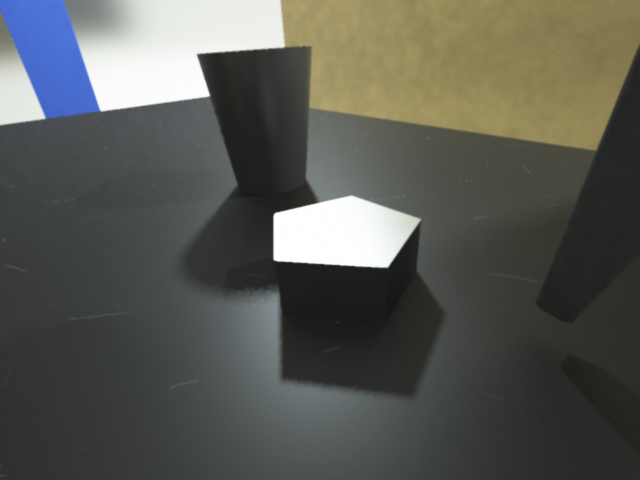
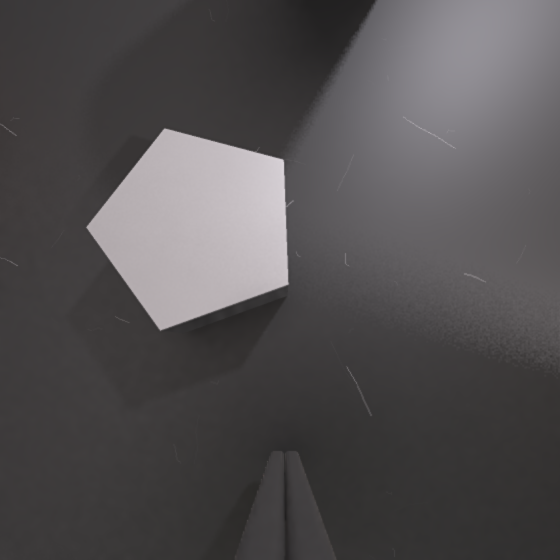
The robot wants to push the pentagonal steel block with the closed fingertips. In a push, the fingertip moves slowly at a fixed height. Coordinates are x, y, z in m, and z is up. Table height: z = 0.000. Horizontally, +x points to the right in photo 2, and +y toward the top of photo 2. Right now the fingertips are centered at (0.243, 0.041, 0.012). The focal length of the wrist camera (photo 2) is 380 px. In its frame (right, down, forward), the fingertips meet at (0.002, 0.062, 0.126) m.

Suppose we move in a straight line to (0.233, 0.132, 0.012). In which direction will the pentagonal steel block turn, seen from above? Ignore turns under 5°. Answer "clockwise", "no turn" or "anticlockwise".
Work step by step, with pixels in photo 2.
The push goes from (284, 467) to (258, 206).
In photo 2, it goes mostly up.
The center of mass is at (205, 235).
The push's line passes right of the center of mass.
Pushing up, right of the center of mass, turns it counterclockwise.
Answer: anticlockwise

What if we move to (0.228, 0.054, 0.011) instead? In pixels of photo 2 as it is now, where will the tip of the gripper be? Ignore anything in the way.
(242, 427)
